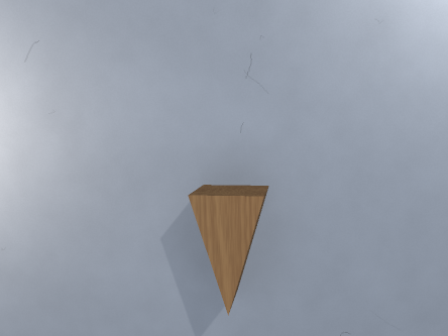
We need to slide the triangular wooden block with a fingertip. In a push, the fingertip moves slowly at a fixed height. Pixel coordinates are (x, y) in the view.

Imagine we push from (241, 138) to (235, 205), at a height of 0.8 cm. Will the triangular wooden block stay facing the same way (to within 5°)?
Yes.
